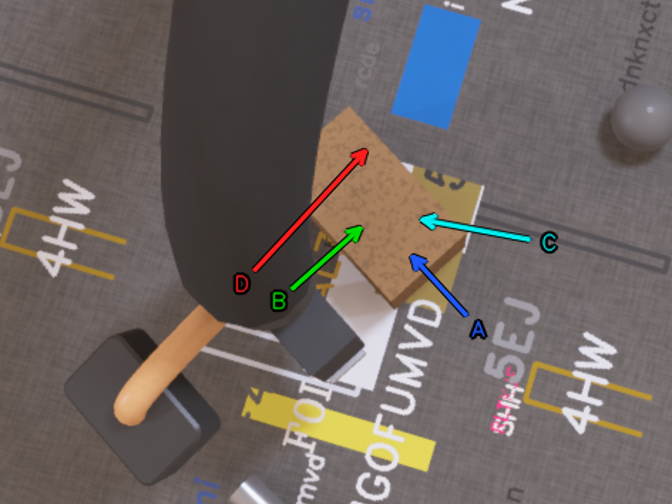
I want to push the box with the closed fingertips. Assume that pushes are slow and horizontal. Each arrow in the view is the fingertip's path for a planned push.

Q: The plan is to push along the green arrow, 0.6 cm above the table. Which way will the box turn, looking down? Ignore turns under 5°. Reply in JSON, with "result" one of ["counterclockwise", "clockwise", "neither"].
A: {"result": "neither"}
